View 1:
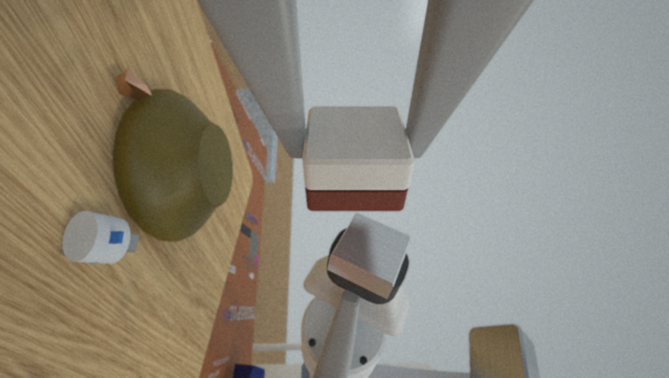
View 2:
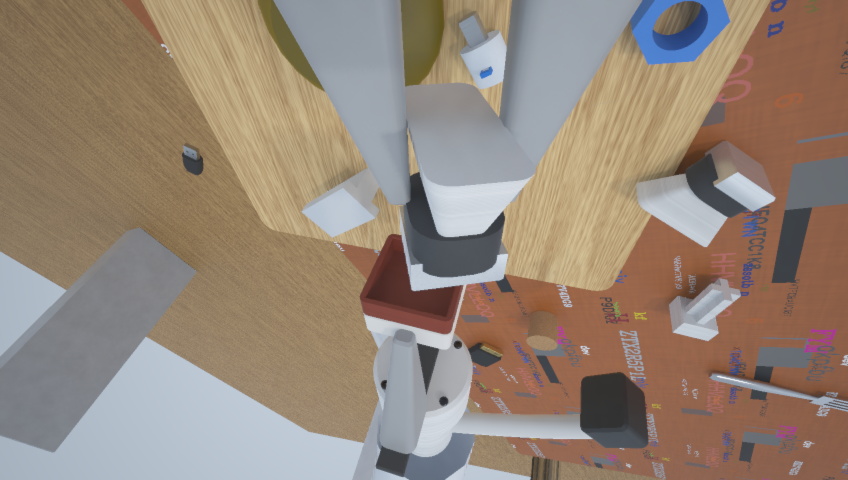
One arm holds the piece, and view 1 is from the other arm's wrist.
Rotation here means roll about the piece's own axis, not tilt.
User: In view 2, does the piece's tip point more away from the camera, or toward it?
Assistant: Away

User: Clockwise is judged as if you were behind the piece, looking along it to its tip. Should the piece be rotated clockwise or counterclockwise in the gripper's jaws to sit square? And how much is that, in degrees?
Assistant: Clockwise, 9 degrees
